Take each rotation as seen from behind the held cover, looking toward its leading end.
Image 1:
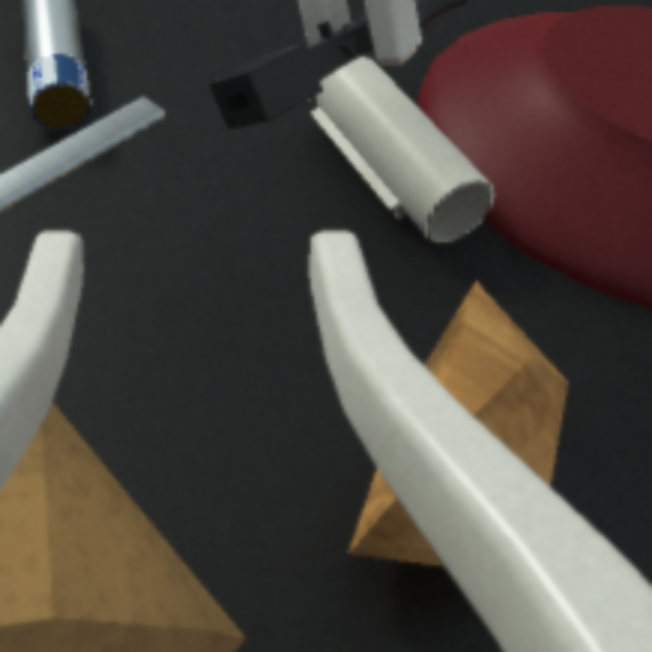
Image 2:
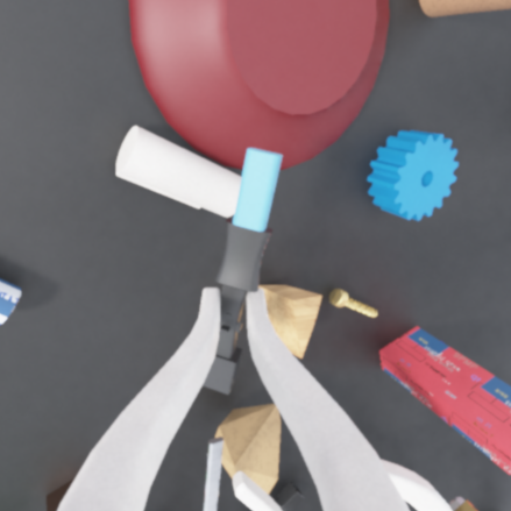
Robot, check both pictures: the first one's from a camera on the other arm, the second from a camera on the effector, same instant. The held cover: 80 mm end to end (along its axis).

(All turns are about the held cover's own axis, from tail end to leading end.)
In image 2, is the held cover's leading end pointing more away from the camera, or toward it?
away
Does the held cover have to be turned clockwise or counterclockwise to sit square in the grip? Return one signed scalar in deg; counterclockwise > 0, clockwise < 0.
15
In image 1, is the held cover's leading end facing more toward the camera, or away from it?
toward
